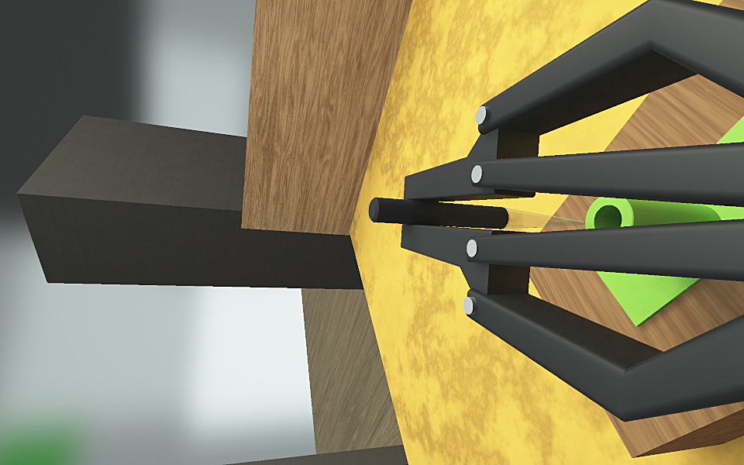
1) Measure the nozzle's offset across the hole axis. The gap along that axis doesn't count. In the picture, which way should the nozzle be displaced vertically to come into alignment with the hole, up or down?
Up
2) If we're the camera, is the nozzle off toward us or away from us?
away from us
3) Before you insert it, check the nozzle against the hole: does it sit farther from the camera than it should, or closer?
Farther
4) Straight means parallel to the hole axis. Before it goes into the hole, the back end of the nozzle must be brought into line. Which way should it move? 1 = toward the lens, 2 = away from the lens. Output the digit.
2
